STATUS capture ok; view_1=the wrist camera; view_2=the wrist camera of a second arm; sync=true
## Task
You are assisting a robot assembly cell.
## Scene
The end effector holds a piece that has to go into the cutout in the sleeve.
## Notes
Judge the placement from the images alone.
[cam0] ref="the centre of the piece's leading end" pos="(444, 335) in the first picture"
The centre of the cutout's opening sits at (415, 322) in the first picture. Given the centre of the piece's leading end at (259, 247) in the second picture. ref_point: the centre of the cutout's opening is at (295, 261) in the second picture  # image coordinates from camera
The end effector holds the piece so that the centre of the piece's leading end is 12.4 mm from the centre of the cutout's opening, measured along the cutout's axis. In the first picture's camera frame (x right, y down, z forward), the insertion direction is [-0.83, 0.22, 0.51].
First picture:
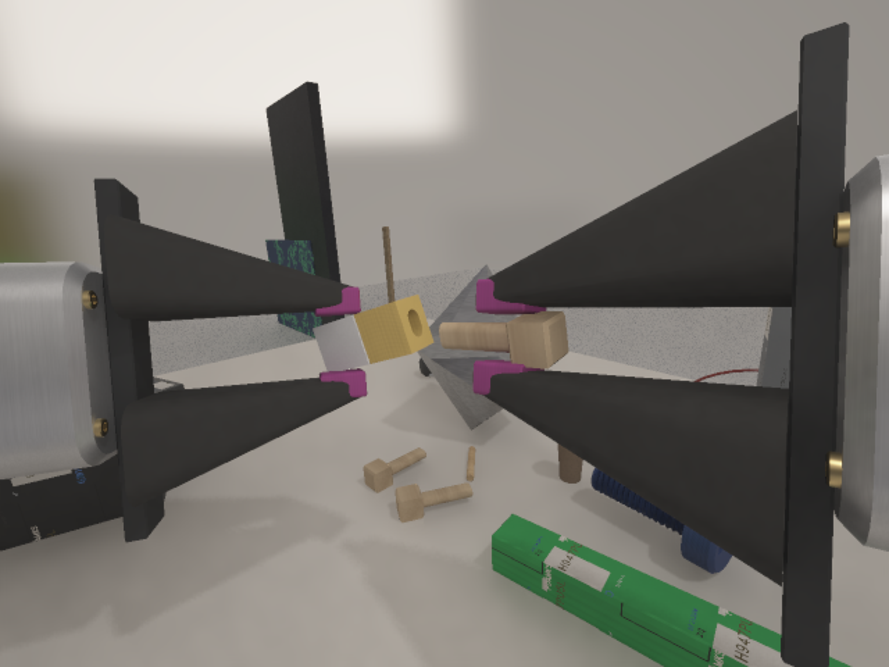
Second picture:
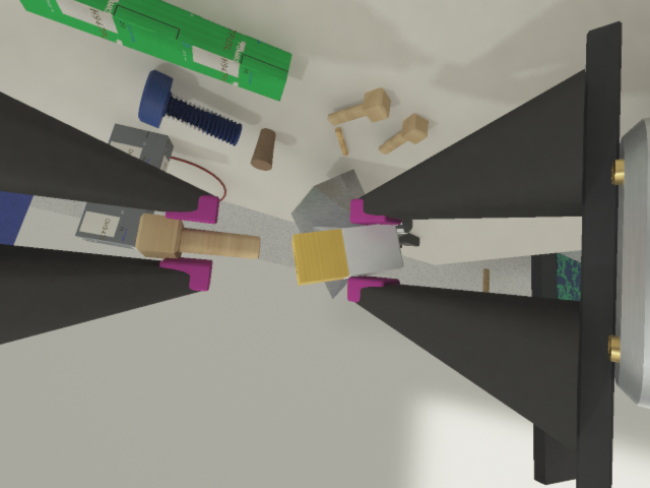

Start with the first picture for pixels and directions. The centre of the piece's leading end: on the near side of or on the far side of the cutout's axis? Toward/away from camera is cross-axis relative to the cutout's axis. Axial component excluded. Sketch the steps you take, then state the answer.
The first picture: leading end at (444, 335), cutout at (415, 322)
The second picture: leading end at (259, 247), cutout at (295, 261)
Let g be the gap along the axis, d the offset away from the first picture's camera, and s the offset downward in the first picture
s ≈ 6.2 mm
In the first picture it looks 7.4 mm out along the axis: 0.83 g + 0.56 d - 0.02 s = 7.4
In the second picture it looks 12.1 mm out along the axis: 1.0 g + 0.06 d = 12.1
Solving: g = 12.4 mm, d = -4.9 mm
Answer: near side
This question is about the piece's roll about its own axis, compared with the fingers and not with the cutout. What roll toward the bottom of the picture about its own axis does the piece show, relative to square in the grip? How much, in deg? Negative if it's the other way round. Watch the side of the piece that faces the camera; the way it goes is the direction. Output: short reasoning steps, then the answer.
Across its leading end, its midline runs from (442, 323) to (446, 346)
Square in the fingers, that would run from (444, 323) to (443, 347)
So it's rolled about 18° toward the bottom of the picture
Answer: 18
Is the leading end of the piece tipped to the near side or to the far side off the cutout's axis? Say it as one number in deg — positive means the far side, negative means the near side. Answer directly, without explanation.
11
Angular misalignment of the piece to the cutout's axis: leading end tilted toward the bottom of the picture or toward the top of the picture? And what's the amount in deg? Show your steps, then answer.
Leading end at (444, 335)
30 mm back along its center line: (533, 338)
If it were straight, that would be at (537, 311)
The difference has a component of 24.2 px toward the bottom of the picture
At about 3.79 px/mm, that's 24.2 / 3.79 = 6.4 mm
Its rear end leans asin(6.4 / 30) = 12° that way, so its leading end points toward the top of the picture
Answer: 12 degrees up
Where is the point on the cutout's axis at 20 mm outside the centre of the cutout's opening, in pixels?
(467, 307)
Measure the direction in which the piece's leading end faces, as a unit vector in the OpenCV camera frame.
[-0.77, -0.02, 0.64]
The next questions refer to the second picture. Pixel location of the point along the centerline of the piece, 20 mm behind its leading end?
(199, 241)
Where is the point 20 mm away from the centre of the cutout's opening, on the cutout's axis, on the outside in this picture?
(241, 268)
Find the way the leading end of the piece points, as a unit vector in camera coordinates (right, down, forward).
[0.94, 0.11, 0.31]
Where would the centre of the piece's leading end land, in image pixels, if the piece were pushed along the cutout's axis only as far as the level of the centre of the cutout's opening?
(294, 243)
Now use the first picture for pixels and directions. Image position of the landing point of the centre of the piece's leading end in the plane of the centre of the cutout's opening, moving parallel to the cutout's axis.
(412, 343)
